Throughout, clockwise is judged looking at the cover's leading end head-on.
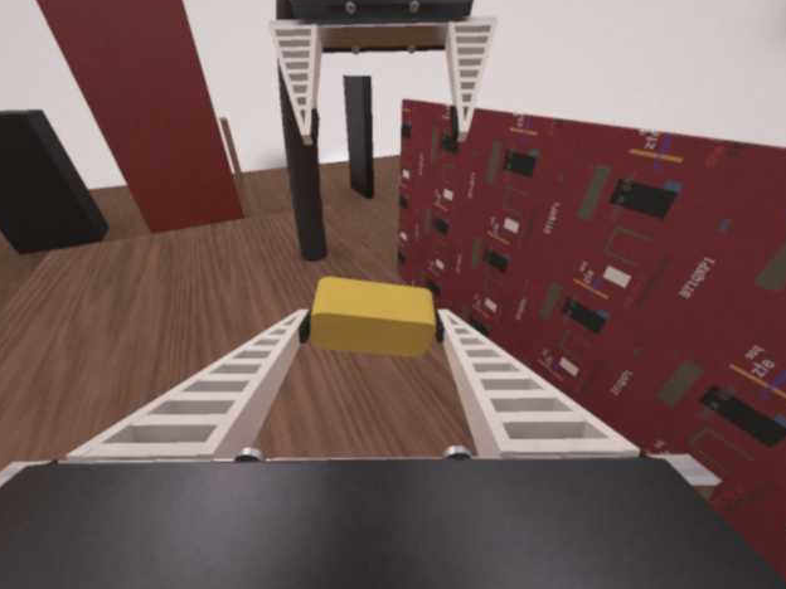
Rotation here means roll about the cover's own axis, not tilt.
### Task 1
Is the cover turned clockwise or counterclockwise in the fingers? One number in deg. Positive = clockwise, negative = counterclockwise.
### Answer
-10.1
